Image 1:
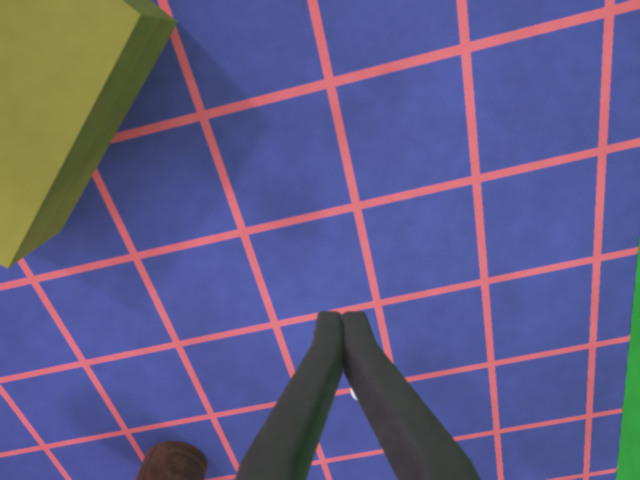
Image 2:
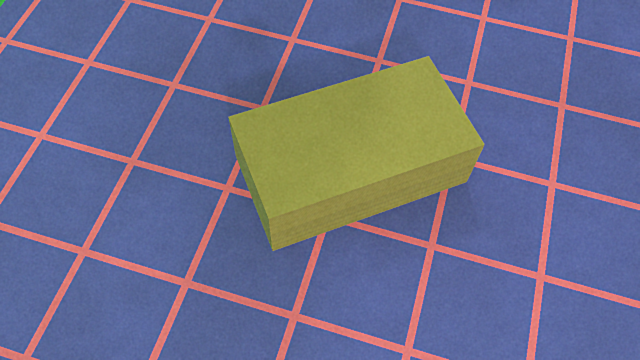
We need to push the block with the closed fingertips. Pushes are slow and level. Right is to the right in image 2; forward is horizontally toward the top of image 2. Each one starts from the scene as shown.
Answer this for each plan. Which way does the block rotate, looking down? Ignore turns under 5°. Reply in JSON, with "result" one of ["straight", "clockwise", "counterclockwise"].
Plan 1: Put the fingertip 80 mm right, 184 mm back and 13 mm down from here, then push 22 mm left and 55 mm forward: {"result": "straight"}
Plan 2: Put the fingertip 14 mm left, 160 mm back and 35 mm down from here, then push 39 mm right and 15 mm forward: {"result": "straight"}
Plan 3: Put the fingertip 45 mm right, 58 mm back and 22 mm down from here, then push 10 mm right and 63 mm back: {"result": "straight"}
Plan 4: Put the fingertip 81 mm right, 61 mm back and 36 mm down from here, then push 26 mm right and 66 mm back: {"result": "clockwise"}
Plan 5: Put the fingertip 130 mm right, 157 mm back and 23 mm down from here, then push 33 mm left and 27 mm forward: {"result": "counterclockwise"}
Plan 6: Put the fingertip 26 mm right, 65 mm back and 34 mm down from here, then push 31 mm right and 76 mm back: {"result": "counterclockwise"}
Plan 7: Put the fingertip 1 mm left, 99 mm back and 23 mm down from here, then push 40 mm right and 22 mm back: {"result": "counterclockwise"}
